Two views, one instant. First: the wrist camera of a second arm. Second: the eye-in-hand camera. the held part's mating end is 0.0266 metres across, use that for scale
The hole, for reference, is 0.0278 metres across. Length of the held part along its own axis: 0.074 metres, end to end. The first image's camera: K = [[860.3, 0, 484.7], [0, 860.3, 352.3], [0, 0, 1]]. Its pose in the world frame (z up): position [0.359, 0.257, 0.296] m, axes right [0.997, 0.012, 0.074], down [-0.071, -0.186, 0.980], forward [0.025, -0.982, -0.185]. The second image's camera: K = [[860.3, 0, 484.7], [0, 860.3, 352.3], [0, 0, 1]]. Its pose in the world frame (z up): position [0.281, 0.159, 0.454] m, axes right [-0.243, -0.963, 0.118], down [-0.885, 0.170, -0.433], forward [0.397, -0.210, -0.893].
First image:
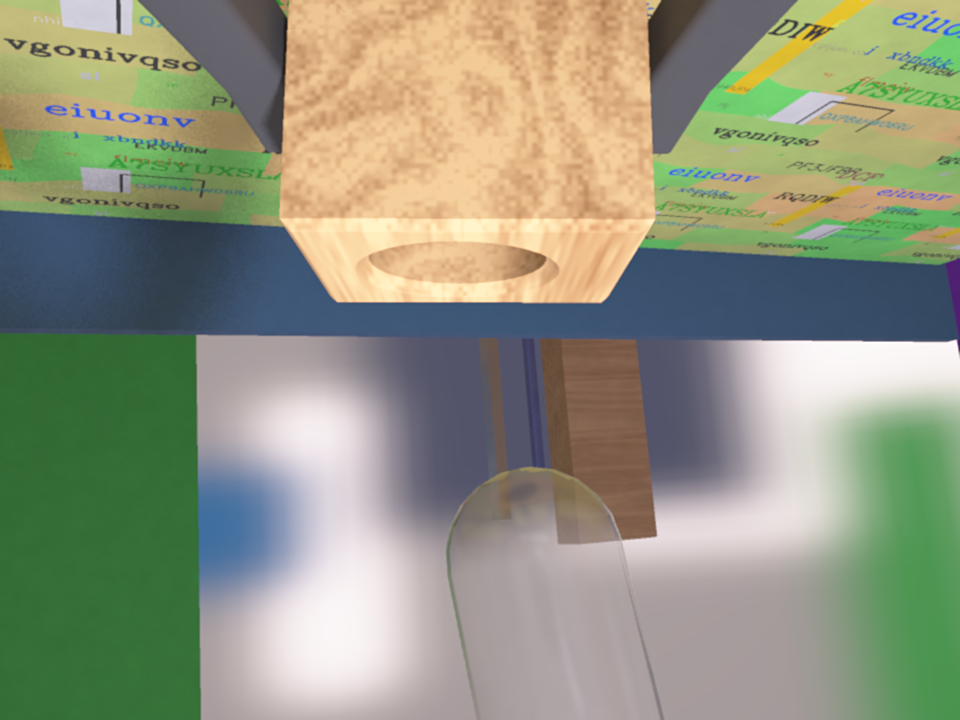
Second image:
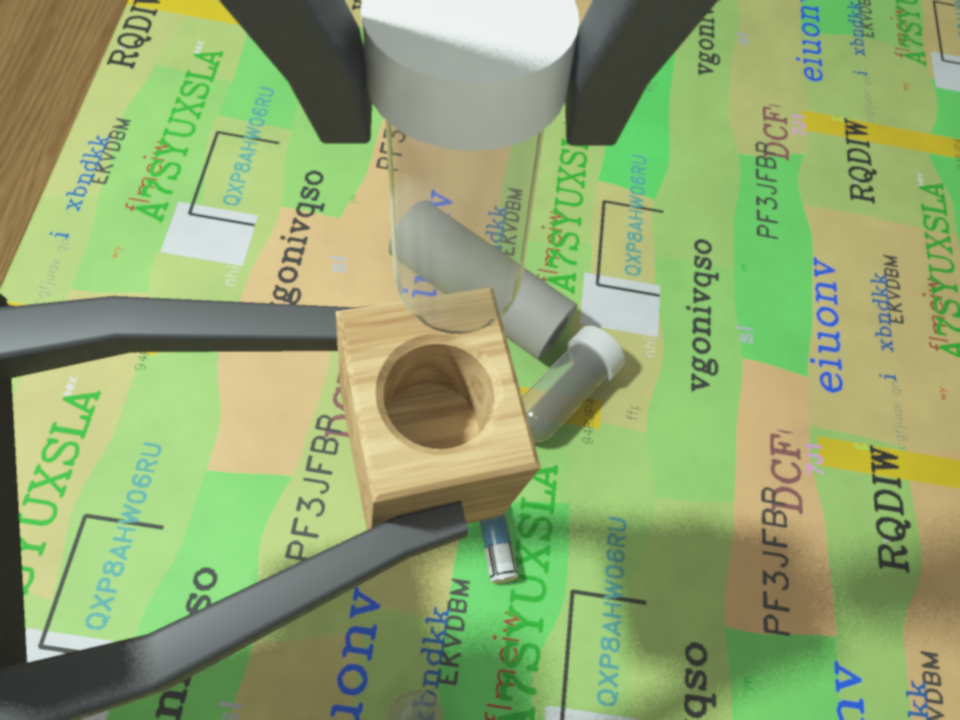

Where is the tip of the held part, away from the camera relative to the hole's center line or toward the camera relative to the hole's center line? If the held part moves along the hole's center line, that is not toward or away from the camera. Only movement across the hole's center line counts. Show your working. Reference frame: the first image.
The first image: leading end at [514, 470], hole at [457, 272]
The second image: leading end at [456, 307], hole at [440, 392]
Let g be the gap along the axis, d the offset away from the first image's camera, and s the offset to the right in the first image
s ≈ 8.8 mm
In the first image it looks 30.1 mm out along the axis: 0.96 g + 0.27 d - 0.01 s = 30.1
In the second image it looks -1.4 mm across the axis (right is positive): 0.89 d - 0.47 s = -1.4
Solving: g = 30.6 mm, d = 3.1 mm
So: Away
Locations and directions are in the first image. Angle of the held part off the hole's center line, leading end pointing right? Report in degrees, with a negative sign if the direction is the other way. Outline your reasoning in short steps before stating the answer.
Leading end at [514, 470]
30 mm back along its center line: [559, 673]
If it were straight, that would be at [516, 677]
The difference has a component of 43.6 px right
At about 6.84 px/mm, that's 43.6 / 6.84 = 6.4 mm
Its tail end leans asin(6.4 / 30) = 12° that way, so its leading end points left
So: -12
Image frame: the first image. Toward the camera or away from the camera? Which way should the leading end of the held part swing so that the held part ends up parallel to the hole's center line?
Toward
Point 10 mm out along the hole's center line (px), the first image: [457, 335]
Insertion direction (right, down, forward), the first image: [0.00, -0.98, 0.18]
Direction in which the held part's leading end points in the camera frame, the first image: [-0.21, -0.95, 0.21]
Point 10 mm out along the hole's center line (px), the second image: [443, 378]
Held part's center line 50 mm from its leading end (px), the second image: [464, 132]
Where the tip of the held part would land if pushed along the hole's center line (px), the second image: [443, 358]
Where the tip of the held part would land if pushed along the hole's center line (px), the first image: [513, 277]
